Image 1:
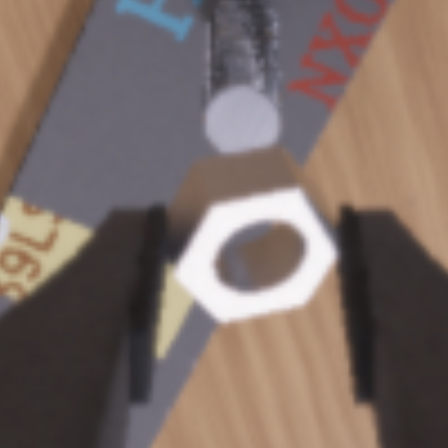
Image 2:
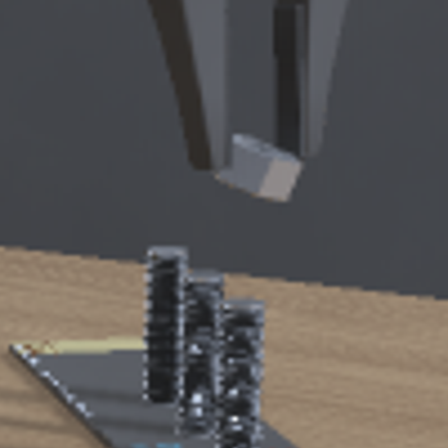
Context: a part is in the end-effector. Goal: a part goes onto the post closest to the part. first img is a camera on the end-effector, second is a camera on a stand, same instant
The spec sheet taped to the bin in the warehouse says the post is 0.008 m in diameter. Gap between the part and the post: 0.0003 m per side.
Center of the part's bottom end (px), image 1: (239, 207)
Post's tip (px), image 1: (241, 122)
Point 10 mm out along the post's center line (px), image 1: (240, 163)
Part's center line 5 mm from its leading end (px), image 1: (255, 243)
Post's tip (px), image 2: (242, 302)
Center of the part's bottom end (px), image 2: (245, 185)
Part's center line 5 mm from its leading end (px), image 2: (257, 157)
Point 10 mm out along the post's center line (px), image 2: (244, 244)
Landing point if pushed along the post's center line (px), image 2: (241, 301)
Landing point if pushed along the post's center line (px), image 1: (241, 119)
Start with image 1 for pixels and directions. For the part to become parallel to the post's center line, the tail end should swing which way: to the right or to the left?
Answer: Left
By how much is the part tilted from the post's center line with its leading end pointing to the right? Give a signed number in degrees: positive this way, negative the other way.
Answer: -16
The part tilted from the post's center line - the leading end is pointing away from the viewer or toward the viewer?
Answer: Toward
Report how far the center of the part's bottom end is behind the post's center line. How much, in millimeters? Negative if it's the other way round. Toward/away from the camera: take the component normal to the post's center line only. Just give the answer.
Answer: -0.3
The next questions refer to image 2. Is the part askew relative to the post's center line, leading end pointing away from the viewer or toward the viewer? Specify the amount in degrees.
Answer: 0°
